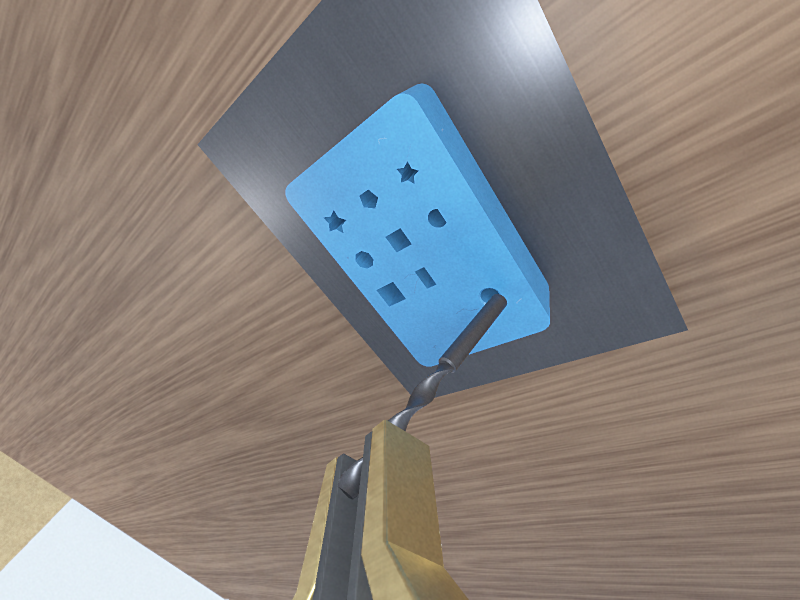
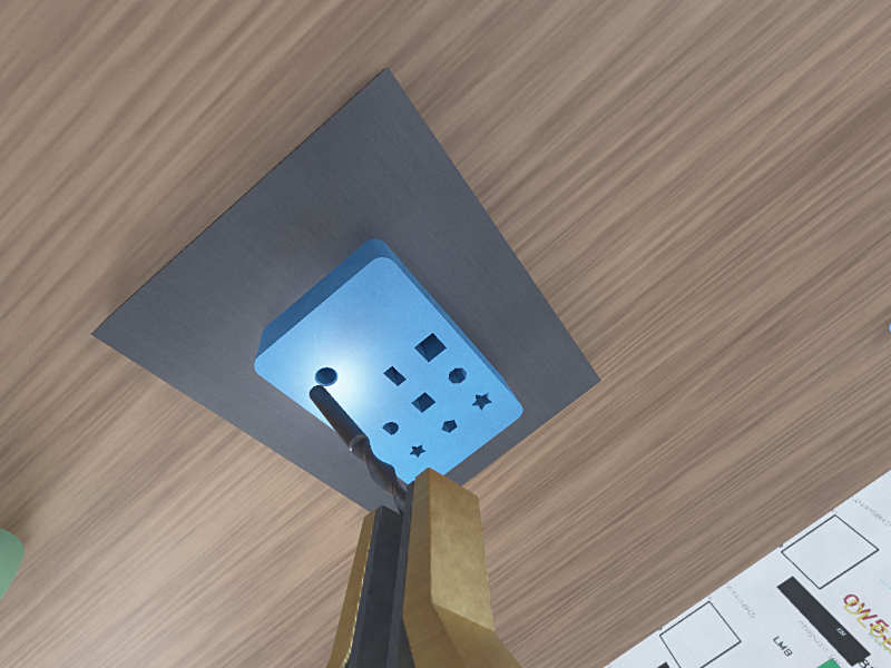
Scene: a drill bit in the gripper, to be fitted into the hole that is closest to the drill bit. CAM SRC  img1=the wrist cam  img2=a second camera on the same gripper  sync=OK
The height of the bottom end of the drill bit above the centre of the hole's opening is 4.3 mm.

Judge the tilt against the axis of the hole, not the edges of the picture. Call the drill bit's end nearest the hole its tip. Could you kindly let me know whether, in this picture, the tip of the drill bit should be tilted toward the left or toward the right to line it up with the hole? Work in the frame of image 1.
The tip should be tilted toward the left.
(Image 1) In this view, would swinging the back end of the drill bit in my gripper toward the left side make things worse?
Yes
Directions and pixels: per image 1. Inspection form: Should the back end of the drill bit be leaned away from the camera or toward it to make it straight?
The back end should be leaned 5° toward the camera.
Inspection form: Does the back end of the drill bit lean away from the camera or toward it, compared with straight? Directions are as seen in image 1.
The back end leans 5° away from the camera.
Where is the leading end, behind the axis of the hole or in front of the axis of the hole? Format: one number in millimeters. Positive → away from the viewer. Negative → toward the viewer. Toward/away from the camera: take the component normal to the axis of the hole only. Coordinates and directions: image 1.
-2.4
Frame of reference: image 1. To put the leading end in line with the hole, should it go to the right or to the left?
Left
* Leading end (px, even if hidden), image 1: [499, 300]
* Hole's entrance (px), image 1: [489, 297]
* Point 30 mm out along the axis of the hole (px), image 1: [478, 359]
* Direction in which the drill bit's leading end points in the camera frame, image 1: [0.59, -0.54, 0.60]
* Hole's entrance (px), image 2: [326, 376]
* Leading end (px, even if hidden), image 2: [316, 392]
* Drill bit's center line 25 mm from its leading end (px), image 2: [348, 430]
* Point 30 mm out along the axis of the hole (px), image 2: [327, 438]
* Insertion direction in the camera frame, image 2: [-0.25, -0.45, 0.86]
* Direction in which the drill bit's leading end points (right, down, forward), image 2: [-0.57, -0.30, 0.76]
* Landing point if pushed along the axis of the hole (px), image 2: [316, 384]
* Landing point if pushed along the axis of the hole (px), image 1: [501, 292]
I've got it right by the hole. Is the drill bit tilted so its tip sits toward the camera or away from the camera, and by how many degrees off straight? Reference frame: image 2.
Tip away from the camera, 8°
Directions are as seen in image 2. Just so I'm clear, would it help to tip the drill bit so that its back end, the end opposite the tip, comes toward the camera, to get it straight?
No
